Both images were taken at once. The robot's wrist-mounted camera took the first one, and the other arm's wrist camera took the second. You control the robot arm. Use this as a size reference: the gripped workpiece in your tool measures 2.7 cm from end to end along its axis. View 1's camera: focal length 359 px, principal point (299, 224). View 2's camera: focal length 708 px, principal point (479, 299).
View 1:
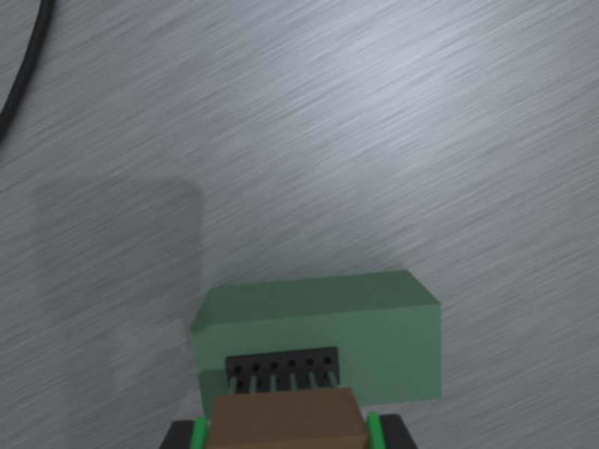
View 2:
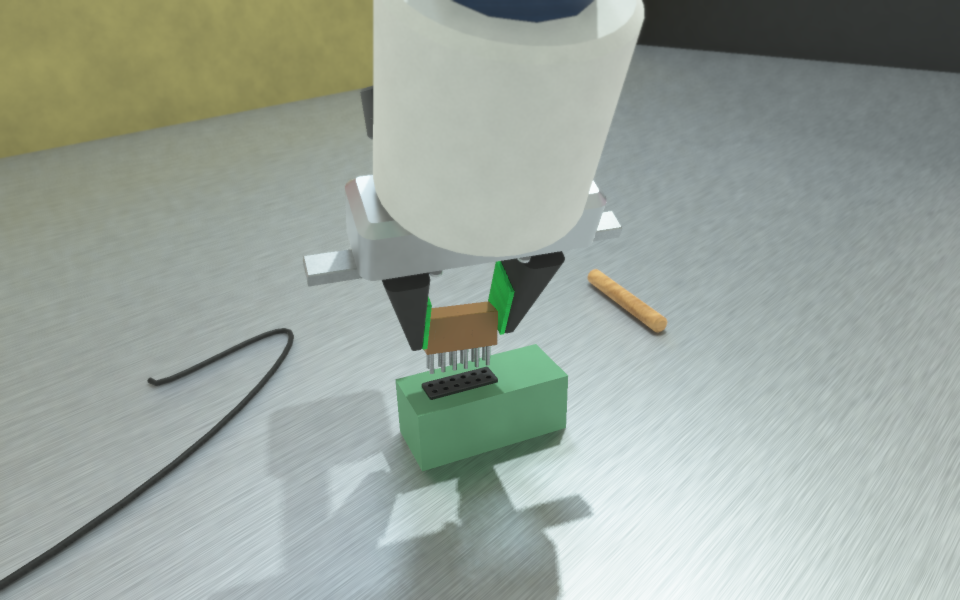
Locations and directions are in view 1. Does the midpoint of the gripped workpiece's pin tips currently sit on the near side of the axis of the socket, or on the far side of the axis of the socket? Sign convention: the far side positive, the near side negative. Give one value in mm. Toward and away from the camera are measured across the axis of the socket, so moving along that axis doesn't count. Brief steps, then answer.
View 1: leading end at (282, 386), socket at (283, 373)
View 2: leading end at (458, 366), socket at (459, 380)
Let g be the gap along the axis, d the offset away from view 1's camera, and s the offset to the right in view 1
s ≈ -0.1 mm
In view 1 it looks 3.2 mm out along the axis: 0.57 g + 0.82 d = 3.2
In view 2 it looks 6.4 mm out along the axis: 0.83 g - 0.53 d + 0.14 s = 6.4
Solving: g = 7.1 mm, d = -1.0 mm
Final answer: -1.0
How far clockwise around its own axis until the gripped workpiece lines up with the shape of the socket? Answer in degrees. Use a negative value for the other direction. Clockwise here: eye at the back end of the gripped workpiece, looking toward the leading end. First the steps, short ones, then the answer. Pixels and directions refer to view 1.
Across its leading end, its midline runs from (234, 389) to (330, 383)
Matched to the socket, that would run from (234, 393) to (330, 380)
So it's rolled about 5° clockwise
Final answer: -5
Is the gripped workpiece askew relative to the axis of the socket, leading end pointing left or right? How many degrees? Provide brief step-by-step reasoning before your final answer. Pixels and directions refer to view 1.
Leading end at (282, 386)
20 mm back along its center line: (287, 442)
If it were straight, that would be at (282, 448)
The difference has a component of 5.5 px right
At about 4.75 px/mm, that's 5.5 / 4.75 = 1.2 mm
Its back end leans asin(1.2 / 20) = 3° that way, so its leading end points left
Final answer: Left, 3 degrees
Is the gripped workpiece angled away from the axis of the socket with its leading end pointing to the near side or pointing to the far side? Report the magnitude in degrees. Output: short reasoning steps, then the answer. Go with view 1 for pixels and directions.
If it were straight, the gripped workpiece would be seen about 36° from end-on
It's seen about 33° from end-on
Its back end leans 36 - 33 = 3° to the near side, so its leading end points to the far side
Final answer: Far side, 3 degrees
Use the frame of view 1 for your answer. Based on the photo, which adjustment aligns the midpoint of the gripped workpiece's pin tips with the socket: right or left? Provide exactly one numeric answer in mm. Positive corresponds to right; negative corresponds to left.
0.1
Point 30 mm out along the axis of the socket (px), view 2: (457, 321)
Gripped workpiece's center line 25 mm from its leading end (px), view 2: (458, 313)
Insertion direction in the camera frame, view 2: [0.02, 0.89, 0.46]
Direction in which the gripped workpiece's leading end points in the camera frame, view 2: [-0.01, 0.92, 0.38]
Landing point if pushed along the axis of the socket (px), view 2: (459, 379)
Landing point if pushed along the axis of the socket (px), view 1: (283, 370)
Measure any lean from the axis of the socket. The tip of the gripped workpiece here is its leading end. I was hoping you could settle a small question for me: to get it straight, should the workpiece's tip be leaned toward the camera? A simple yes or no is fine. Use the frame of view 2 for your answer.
No
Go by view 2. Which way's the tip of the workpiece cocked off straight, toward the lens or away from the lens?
Toward
